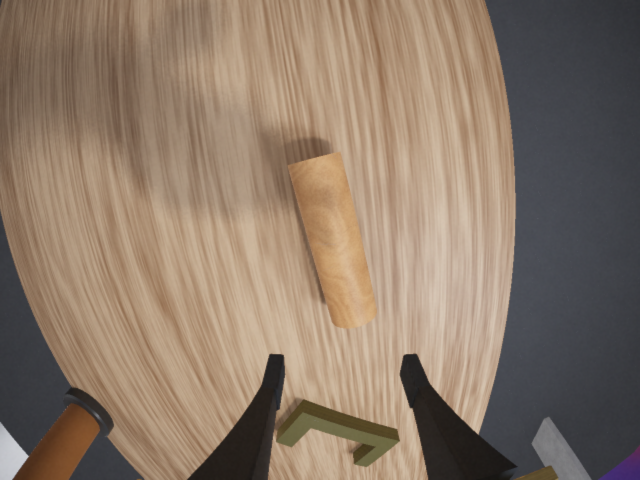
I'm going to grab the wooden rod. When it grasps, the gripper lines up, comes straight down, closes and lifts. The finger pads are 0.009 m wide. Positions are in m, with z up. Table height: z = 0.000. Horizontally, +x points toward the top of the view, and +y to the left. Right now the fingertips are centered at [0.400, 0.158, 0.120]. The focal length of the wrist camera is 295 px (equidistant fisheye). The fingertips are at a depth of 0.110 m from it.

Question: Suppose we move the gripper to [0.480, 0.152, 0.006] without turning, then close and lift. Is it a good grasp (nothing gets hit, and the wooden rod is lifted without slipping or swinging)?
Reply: No.
